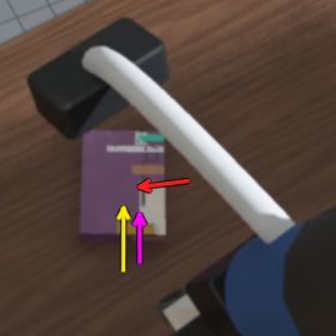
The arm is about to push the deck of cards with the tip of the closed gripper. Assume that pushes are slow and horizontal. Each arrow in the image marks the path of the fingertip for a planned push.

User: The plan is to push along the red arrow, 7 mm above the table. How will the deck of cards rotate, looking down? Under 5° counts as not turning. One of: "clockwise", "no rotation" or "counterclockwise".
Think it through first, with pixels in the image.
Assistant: The push goes from (187, 181) to (139, 187).
In the image, it goes mostly left.
The center of mass is at (122, 186).
The push's line passes through the center of mass.
Pushing left, through the center of mass, slides it with almost no turn.
Answer: no rotation
